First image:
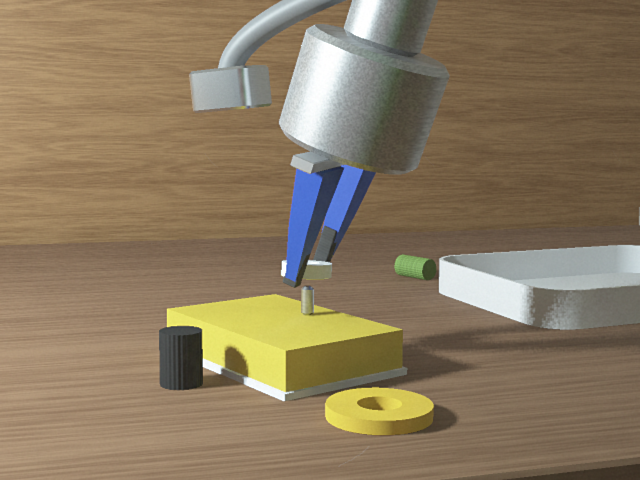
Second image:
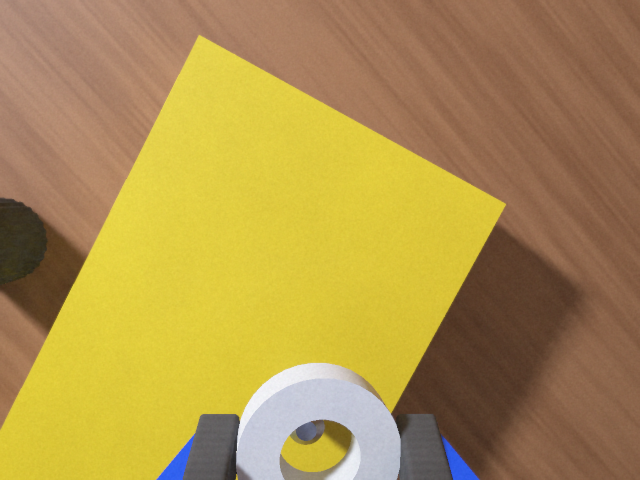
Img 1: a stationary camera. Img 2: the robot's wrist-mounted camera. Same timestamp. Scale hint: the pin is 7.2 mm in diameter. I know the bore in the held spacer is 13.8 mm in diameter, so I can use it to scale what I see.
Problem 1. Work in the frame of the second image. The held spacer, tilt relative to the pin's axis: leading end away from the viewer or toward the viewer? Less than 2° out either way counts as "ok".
ok
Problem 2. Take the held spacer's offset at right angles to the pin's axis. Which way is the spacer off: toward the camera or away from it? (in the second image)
Toward the camera, 1 mm.
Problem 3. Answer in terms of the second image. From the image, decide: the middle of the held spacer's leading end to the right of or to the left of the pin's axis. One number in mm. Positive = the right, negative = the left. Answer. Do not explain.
2
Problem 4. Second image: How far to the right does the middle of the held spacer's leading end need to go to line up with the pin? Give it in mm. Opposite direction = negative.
-2
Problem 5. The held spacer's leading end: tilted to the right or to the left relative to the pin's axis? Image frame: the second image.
left
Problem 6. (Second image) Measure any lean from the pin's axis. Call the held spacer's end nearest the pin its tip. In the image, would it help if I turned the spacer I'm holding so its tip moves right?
Yes
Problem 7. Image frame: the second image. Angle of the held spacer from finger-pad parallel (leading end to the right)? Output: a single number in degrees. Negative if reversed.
-7
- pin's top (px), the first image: (307, 286)
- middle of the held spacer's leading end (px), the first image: (306, 276)
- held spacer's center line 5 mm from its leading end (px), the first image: (306, 267)
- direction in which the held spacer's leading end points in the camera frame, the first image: [-0.05, 1.00, 0.07]
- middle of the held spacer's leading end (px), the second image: (314, 436)
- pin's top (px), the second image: (306, 430)
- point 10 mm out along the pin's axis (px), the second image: (308, 457)
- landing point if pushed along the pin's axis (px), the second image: (313, 423)
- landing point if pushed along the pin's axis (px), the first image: (306, 285)
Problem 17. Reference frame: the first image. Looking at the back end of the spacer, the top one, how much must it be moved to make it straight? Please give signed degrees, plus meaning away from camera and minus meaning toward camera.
-4°
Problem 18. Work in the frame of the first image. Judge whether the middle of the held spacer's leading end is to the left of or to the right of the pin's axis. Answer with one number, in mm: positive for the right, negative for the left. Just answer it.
-1
